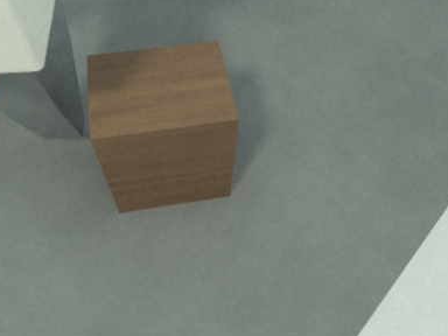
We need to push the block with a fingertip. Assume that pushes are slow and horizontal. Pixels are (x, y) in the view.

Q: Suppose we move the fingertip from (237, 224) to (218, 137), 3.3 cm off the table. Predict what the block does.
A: It slides, and turns counterclockwise by about 35° (seen from above).
